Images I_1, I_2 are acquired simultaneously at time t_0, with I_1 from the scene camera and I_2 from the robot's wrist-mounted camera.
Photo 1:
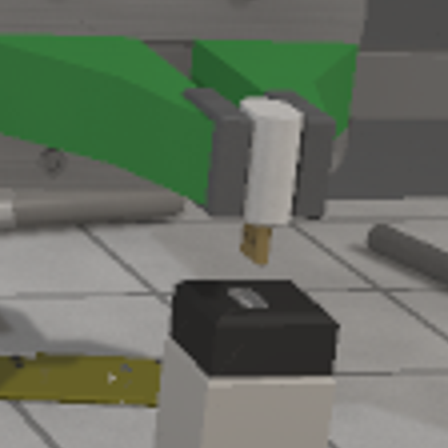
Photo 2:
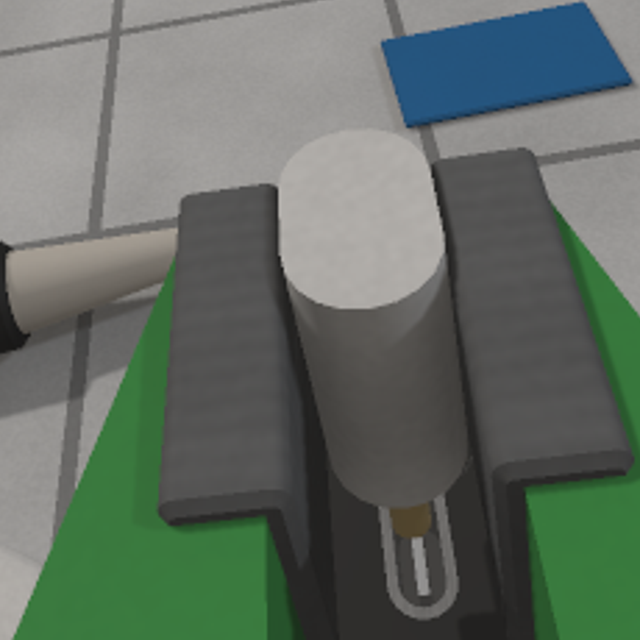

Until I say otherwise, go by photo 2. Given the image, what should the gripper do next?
It's lined up and straight, so push it straight in.
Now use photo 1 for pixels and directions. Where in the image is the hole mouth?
[248, 298]
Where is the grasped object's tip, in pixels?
[253, 258]
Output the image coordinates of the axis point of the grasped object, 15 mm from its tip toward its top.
[264, 167]
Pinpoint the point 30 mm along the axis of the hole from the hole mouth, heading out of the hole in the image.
[269, 117]
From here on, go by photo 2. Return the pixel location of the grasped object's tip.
[405, 478]
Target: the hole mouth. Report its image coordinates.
[416, 539]
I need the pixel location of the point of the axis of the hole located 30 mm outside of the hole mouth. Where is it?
[361, 237]
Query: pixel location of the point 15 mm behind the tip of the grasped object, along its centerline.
[378, 329]
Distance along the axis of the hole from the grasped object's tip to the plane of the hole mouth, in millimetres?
7 mm
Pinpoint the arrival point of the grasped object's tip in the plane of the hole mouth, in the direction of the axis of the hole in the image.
[416, 535]
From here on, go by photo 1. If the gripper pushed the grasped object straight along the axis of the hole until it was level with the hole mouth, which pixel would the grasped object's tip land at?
[248, 299]
